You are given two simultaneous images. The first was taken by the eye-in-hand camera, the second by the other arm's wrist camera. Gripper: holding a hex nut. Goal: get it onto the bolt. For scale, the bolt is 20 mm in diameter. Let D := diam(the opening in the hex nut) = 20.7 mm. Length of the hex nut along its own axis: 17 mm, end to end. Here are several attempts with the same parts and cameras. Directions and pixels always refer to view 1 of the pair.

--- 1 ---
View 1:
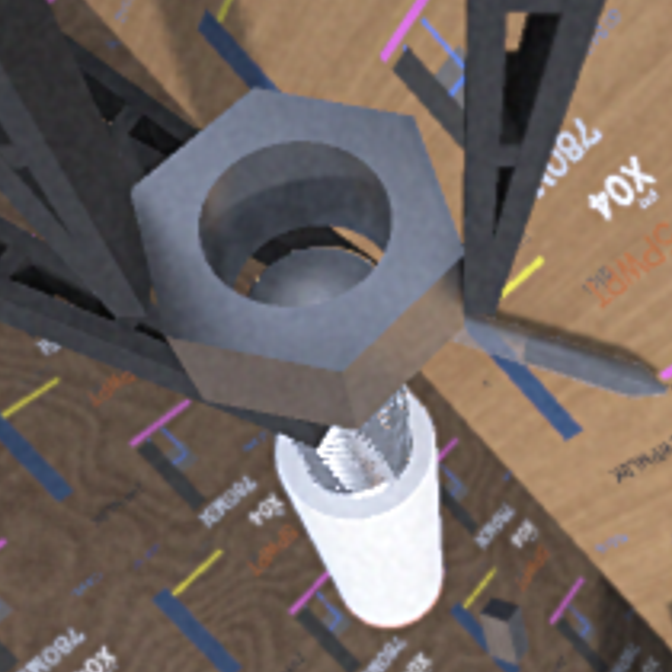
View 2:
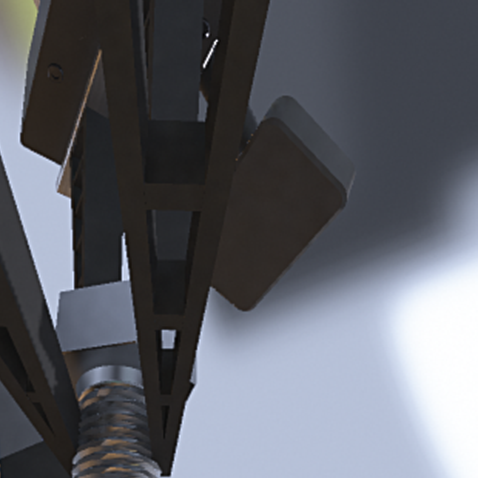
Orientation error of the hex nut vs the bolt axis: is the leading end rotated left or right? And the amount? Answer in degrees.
0°

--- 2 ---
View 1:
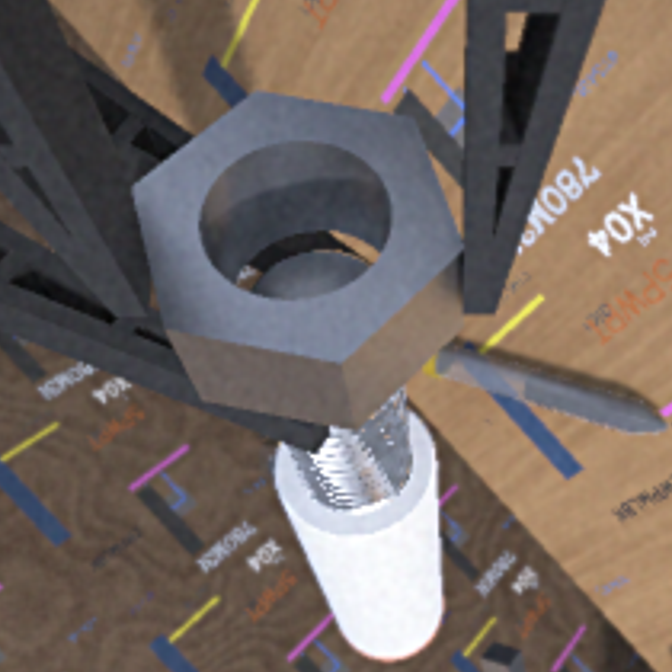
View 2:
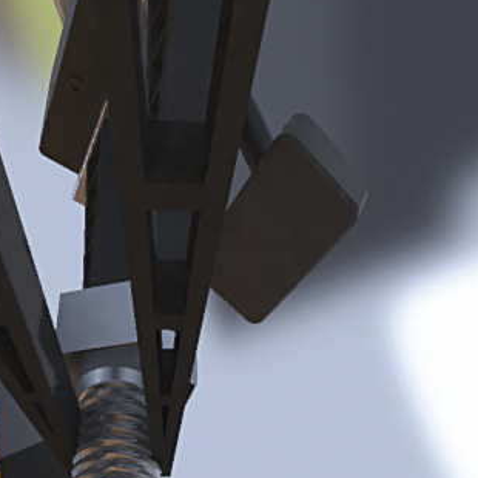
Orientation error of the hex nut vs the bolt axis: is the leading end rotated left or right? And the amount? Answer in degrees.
0°
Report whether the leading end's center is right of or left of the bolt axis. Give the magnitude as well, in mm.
Left, 0.1 mm
